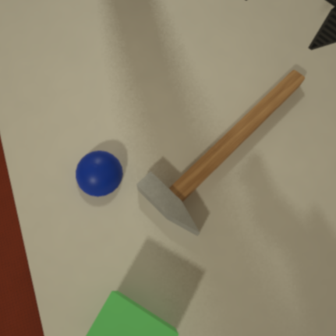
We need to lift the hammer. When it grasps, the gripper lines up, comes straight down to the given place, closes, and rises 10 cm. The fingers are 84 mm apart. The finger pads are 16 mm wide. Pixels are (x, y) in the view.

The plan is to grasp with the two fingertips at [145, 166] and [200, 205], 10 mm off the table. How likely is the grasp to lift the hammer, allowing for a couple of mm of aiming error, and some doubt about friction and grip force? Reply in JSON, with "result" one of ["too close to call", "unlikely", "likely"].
{"result": "too close to call"}
